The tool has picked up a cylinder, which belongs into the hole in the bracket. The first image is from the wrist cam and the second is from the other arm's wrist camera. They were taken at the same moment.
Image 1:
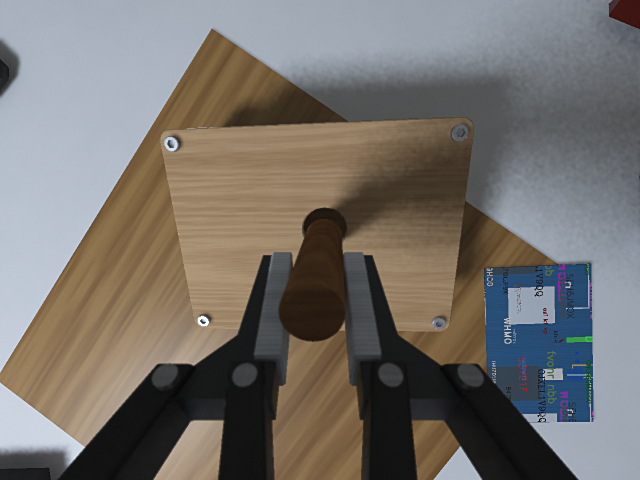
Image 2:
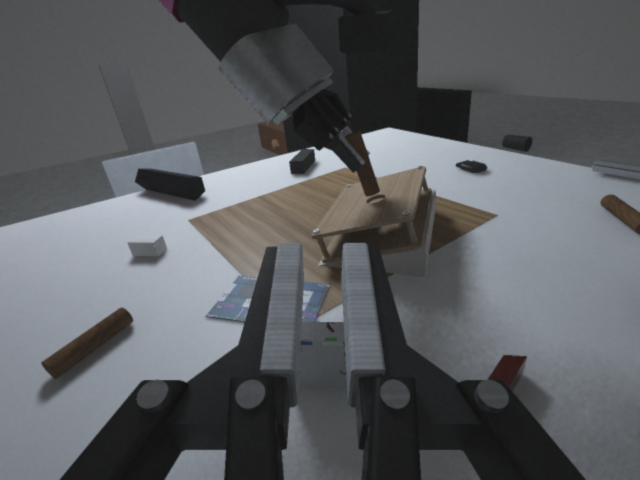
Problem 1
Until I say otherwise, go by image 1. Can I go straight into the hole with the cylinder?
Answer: Yes. It's lined up and straight, so push it straight in.
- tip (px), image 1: (324, 236)
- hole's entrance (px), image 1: (324, 229)
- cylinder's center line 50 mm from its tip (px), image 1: (314, 296)
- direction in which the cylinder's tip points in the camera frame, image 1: [0.07, -0.32, 0.95]
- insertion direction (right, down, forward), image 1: [0.07, -0.32, 0.95]
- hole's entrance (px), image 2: (375, 198)
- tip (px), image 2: (372, 192)
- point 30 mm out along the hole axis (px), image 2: (365, 169)
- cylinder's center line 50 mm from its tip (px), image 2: (355, 142)
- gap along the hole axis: 6 mm
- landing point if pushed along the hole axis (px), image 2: (374, 199)
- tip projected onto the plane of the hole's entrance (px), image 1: (324, 232)
